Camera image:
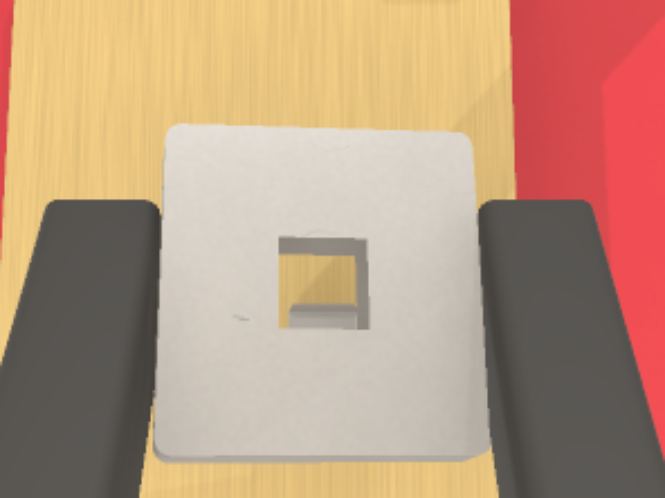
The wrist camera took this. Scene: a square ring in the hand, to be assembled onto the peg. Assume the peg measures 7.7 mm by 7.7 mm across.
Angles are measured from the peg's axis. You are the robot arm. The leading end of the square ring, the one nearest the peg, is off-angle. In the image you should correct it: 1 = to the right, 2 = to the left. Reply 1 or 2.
1

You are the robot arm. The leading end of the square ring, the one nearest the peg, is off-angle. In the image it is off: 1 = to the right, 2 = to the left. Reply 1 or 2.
2

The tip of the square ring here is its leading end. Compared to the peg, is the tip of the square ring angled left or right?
Left.

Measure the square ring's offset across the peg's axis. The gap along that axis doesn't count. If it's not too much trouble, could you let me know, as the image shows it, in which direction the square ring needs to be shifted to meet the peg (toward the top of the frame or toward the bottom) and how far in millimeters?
Toward the bottom of the frame, 5.5 mm

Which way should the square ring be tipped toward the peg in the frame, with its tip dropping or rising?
rising

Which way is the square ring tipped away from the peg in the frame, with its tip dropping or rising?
dropping

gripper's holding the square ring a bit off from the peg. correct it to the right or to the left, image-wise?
to the right
